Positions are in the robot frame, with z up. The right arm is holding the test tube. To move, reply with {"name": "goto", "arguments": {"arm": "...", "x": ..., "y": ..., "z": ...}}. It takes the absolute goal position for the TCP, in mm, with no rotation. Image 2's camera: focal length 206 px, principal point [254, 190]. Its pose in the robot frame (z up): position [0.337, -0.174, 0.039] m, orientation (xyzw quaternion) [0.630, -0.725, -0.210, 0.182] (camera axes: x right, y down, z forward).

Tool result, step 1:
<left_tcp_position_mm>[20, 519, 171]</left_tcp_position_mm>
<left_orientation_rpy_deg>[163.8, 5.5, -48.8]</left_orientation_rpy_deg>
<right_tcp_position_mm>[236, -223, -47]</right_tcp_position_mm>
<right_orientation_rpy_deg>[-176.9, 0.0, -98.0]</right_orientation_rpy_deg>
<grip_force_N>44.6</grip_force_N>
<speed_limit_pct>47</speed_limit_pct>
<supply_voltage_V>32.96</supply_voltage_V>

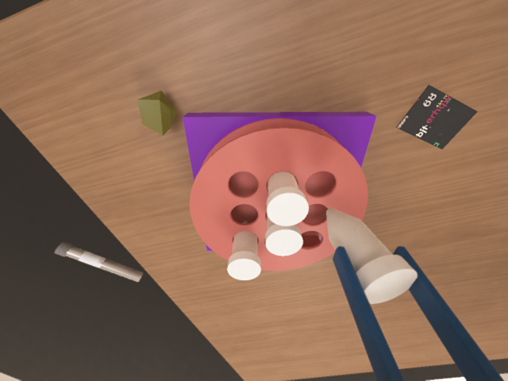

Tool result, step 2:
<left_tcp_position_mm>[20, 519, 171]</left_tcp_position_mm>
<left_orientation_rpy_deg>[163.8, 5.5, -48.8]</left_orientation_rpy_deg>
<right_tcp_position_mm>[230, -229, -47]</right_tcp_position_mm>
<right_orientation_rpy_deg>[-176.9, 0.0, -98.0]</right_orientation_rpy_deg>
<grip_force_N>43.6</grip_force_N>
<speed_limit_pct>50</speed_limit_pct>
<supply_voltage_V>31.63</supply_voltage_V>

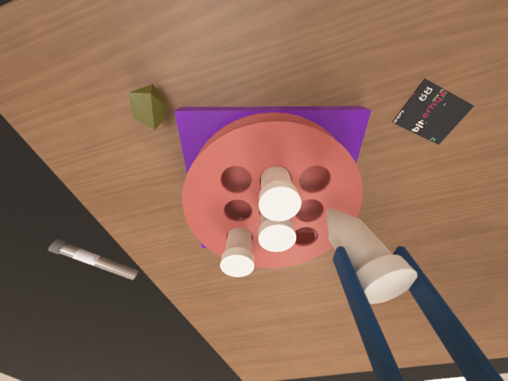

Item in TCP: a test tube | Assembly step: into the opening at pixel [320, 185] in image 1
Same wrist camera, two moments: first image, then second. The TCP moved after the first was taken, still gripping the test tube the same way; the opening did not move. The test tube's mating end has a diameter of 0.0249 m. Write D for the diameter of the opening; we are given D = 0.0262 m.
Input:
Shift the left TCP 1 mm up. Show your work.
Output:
Now at [20, 519, 171]
Move by [0, 0, 1]
x: 20 + 0 = 20
y: 519 + 0 = 519
z: 171 + 1 = 172
Answer: {"name": "goto", "arguments": {"arm": "left", "x": 20, "y": 519, "z": 172}}

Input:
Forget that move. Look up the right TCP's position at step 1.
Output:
[236, -223, -47]

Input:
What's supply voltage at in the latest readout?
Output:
31.63 V
